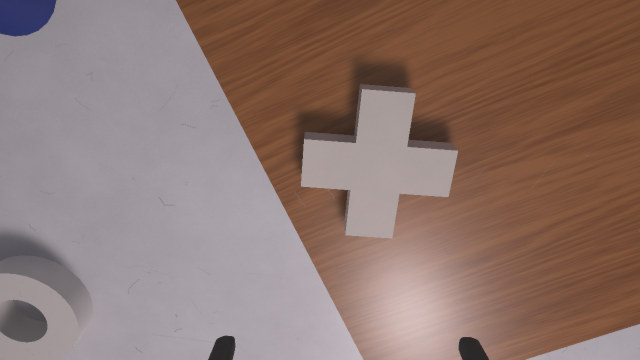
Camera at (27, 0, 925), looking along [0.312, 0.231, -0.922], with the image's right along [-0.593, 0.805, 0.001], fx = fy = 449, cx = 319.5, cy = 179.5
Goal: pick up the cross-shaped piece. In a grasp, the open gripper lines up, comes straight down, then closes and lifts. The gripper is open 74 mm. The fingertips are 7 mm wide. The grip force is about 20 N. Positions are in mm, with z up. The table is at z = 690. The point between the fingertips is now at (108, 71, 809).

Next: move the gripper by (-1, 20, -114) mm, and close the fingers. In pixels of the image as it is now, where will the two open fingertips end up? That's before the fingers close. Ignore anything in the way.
(300, 214) and (429, 215)

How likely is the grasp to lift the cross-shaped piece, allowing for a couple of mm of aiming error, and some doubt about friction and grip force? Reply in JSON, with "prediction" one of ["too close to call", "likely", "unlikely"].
{"prediction": "likely"}

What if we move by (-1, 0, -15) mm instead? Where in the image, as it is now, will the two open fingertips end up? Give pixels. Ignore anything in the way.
(244, 310) and (449, 311)

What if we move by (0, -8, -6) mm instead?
(219, 318) and (437, 320)

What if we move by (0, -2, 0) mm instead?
(228, 340) and (452, 341)
